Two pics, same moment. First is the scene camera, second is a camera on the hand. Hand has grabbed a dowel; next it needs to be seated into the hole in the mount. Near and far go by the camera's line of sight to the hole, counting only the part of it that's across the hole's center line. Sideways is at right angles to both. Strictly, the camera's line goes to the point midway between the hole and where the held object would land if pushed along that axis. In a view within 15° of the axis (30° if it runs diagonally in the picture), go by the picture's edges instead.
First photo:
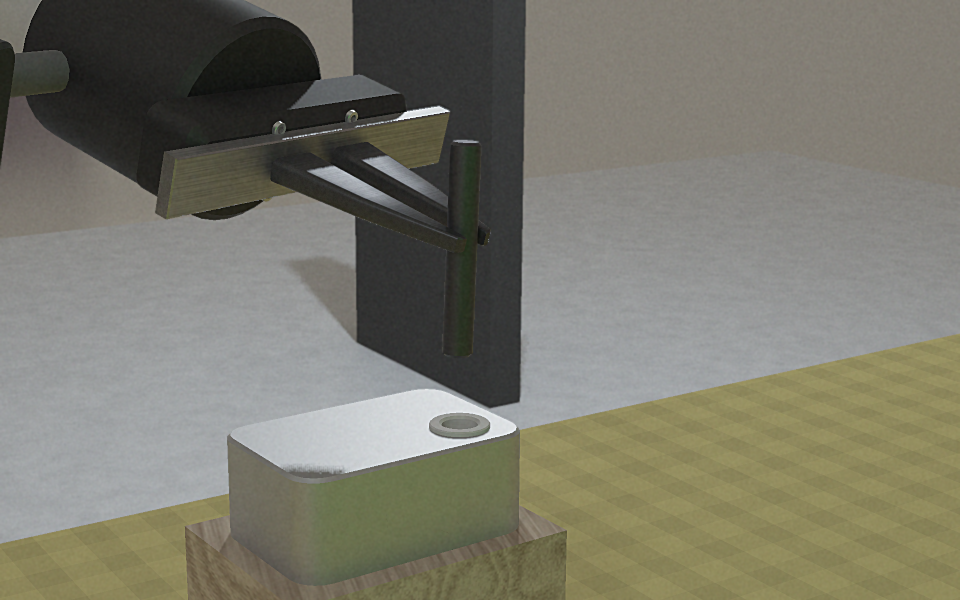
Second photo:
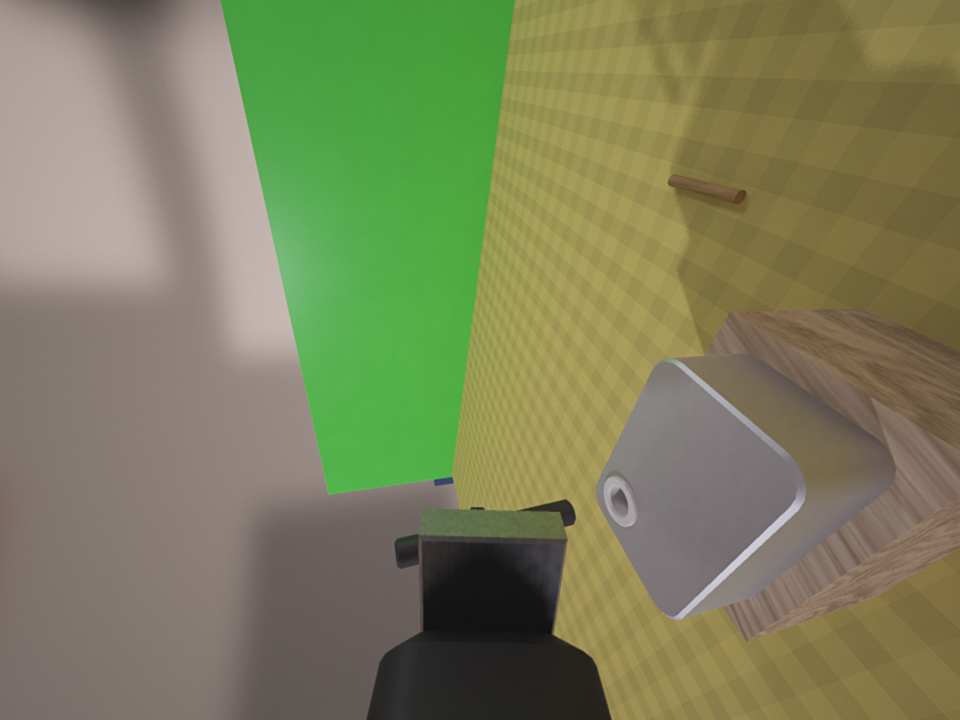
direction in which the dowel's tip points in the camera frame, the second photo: [0.96, -0.12, 0.25]
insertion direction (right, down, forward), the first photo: [-0.01, 0.97, 0.26]
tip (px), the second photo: (570, 511)
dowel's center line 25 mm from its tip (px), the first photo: (460, 276)
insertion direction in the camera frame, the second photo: [0.96, -0.06, 0.27]
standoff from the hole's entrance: 21.8 mm
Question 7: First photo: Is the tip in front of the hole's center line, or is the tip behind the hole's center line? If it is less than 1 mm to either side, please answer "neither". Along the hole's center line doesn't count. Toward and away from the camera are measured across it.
neither
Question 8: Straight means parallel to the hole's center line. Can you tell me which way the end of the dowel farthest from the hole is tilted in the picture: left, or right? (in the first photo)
Right
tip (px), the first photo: (457, 355)
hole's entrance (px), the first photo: (459, 422)
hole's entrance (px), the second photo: (617, 501)
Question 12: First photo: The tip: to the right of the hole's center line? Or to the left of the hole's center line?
left
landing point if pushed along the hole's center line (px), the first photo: (457, 421)
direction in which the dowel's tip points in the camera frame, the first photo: [-0.04, 0.98, 0.21]
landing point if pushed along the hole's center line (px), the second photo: (619, 502)
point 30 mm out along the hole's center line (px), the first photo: (460, 330)
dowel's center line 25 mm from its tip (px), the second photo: (510, 526)
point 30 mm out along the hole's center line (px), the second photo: (550, 513)
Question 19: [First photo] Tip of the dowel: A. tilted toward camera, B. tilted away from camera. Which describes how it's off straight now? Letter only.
A
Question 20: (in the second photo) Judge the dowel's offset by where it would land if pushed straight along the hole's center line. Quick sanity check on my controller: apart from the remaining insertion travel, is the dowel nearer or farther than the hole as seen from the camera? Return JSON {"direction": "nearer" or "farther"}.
{"direction": "nearer"}
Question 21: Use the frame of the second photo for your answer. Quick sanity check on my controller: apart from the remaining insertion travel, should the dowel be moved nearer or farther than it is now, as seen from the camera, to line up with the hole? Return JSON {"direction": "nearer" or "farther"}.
{"direction": "farther"}
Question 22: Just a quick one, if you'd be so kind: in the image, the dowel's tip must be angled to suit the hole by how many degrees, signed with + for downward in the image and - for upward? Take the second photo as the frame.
+3°
